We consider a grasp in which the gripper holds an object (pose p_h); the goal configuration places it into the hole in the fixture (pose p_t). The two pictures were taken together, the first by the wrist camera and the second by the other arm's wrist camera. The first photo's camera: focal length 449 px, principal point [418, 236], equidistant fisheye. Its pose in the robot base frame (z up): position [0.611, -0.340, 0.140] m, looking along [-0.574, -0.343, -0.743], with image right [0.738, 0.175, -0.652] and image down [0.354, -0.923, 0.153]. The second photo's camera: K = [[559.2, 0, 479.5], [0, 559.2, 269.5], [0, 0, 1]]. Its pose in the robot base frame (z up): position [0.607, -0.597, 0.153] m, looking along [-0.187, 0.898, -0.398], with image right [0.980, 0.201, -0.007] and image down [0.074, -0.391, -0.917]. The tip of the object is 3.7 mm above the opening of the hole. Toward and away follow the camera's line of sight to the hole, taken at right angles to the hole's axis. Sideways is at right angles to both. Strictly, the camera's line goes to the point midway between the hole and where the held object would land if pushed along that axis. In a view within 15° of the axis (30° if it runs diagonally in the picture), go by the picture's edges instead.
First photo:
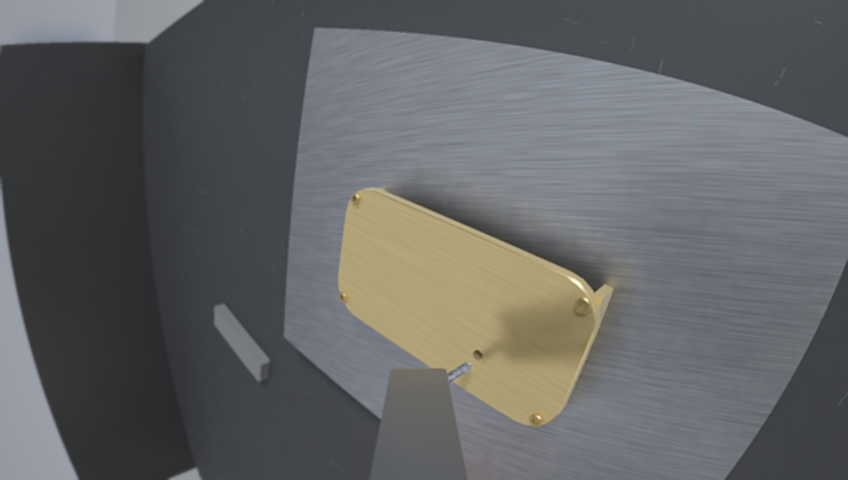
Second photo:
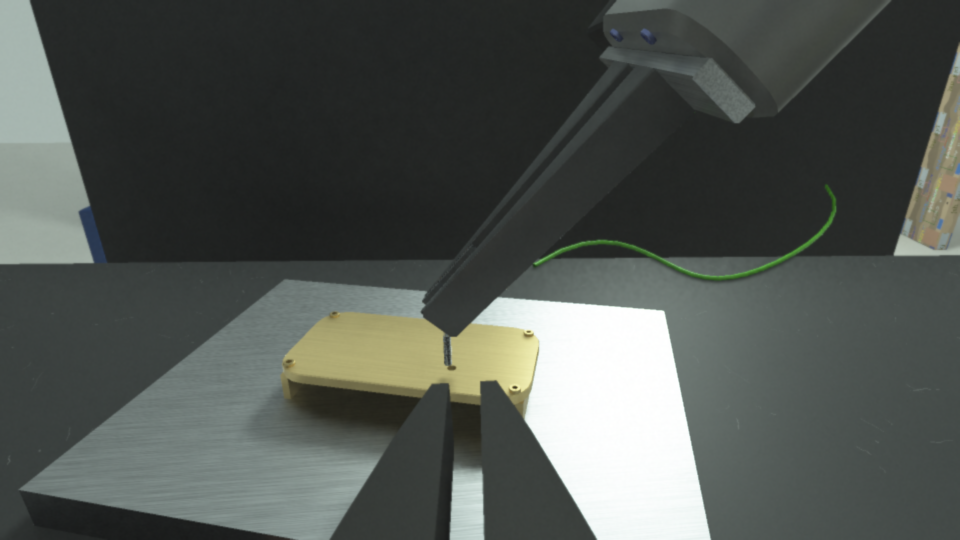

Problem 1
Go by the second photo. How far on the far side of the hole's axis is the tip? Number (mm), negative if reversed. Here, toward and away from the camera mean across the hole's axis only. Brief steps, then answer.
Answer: The second photo: tip at [448, 364], hole at [451, 368]
The first photo: tip at [467, 366], hole at [477, 355]
Let g be the gap along the axis, d the offset away from the second photo's camera, and s the offset to the right in the second photo
s ≈ -1.4 mm
In the second photo it looks 1.5 mm out along the axis: 0.84 g + 0.55 d = 1.5
In the first photo it looks 4.6 mm out along the axis: 0.65 g - 0.5 d - 0.57 s = 4.6
Solving: g = 3.7 mm, d = -2.9 mm
Final answer: -2.9

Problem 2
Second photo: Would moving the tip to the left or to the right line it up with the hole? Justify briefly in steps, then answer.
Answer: Tip at [448, 364], hole at [451, 368]
Gap along the axis ≈ 3.7 mm
Pushed straight in, it lands at [448, 372]
Its miss has a component of 3.6 px to the left
Scale that way ≈ 2.59 px/mm
Offset = 3.6 / 2.59 = 1.4 mm
Final answer: Right

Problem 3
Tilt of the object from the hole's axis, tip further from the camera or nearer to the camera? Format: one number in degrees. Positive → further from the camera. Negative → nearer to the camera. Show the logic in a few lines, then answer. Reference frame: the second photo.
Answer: Tip at [448, 364]
10 mm back along its center line: [447, 341]
If it were straight, that would be at [447, 341]
The difference has a component of 0.1 px nearer to the camera
At about 1.37 px/mm, that's 0.1 / 1.37 = 0.1 mm
Its rear end leans asin(0.1 / 10) = 1° that way, so its tip points further from the camera
Final answer: +1

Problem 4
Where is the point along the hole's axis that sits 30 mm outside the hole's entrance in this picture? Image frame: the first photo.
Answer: [415, 393]

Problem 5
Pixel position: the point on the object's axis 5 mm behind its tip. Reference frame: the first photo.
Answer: [458, 372]

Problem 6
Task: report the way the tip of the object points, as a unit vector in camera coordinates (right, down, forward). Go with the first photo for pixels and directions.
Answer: [0.65, -0.16, 0.74]

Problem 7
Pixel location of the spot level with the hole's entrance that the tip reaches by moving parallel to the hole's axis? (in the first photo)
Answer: [474, 362]

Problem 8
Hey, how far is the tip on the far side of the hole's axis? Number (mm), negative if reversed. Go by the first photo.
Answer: +2.9

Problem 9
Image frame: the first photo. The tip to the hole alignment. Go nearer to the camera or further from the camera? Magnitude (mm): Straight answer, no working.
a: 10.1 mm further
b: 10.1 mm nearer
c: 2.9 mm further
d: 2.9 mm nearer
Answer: d
